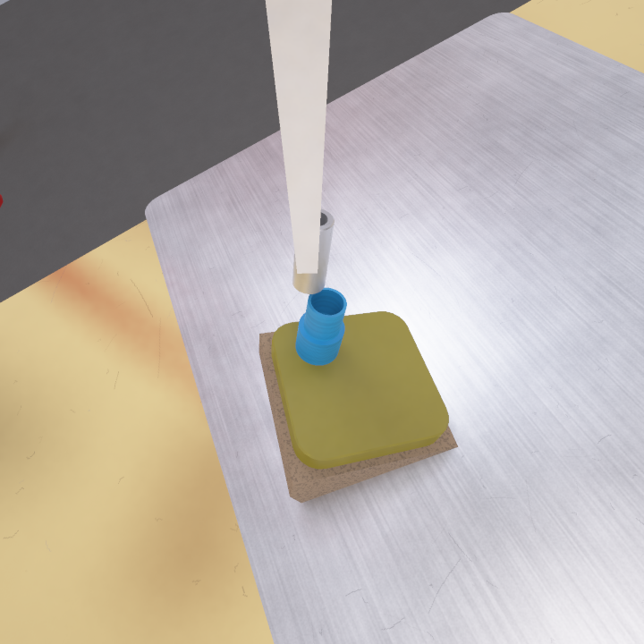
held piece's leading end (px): (308, 282)
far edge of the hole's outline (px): (329, 290)
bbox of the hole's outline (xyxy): [311, 289, 343, 315]
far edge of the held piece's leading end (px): (311, 271)
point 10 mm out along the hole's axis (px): (331, 284)
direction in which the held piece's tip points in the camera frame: [-0.10, 0.64, 0.76]
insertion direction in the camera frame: [-0.14, 0.61, 0.78]
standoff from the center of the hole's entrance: 7 mm
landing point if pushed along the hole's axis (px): (306, 293)
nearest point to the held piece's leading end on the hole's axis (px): (330, 290)
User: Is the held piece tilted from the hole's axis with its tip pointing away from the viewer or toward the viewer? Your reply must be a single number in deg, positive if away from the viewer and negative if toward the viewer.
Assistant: -2
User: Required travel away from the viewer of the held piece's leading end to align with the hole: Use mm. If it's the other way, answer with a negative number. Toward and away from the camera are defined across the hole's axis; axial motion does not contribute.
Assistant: -2
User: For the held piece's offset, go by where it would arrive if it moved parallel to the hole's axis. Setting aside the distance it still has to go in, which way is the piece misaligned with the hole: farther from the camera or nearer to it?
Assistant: Farther
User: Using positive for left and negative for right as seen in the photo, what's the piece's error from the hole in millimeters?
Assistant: +9 mm
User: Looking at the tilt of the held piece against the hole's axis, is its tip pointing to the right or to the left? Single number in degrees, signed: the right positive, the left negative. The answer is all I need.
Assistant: 3
